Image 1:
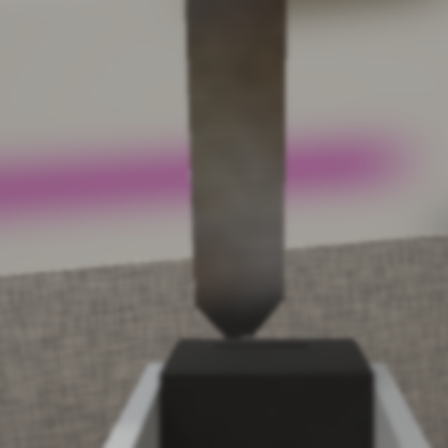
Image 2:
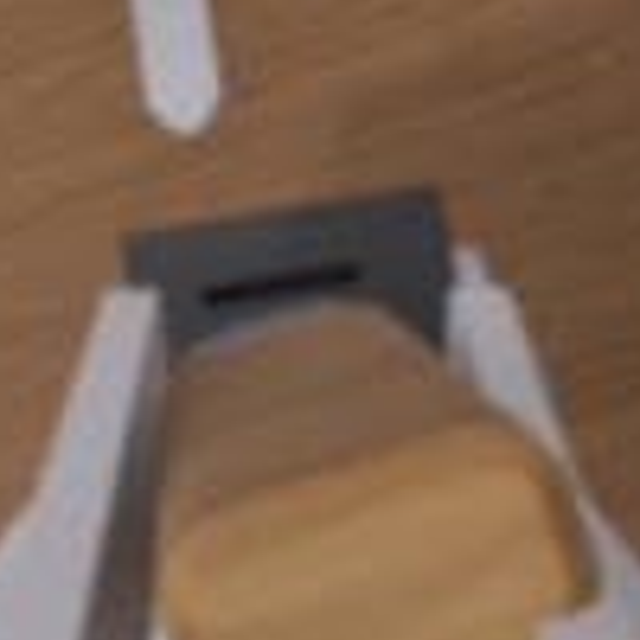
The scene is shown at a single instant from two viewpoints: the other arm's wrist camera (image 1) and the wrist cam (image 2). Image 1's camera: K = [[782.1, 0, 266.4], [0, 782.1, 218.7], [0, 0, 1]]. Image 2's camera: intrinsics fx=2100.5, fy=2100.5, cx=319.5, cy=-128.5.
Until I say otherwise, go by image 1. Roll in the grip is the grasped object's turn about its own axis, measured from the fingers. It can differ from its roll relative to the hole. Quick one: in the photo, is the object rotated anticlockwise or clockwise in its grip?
It's rotated anticlockwise in its grip.

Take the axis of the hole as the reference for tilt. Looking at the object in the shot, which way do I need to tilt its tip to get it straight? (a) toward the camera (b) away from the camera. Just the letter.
a

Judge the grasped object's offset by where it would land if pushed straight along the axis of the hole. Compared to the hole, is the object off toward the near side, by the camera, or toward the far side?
Toward the near side, 4.6 mm.

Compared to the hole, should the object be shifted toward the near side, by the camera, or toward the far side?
Toward the far side, 4.6 mm.

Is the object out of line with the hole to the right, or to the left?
left

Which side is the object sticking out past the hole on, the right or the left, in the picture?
left

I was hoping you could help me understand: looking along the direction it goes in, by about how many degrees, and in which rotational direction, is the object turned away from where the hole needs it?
10° counterclockwise
